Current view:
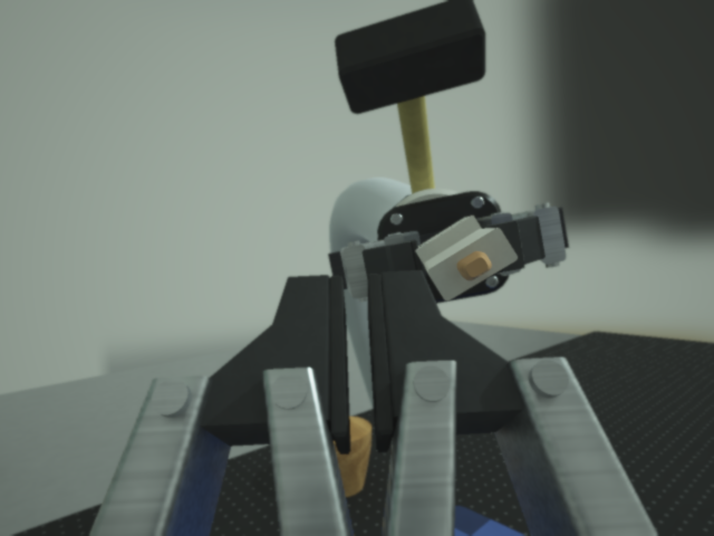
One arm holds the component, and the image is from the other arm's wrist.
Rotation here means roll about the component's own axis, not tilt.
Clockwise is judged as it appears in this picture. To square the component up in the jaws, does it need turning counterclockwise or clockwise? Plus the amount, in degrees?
21.1° clockwise
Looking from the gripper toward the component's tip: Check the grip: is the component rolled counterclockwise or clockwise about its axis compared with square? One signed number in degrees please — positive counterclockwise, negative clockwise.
-21.1
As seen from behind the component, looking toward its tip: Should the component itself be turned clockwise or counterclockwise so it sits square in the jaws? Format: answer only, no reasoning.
counterclockwise
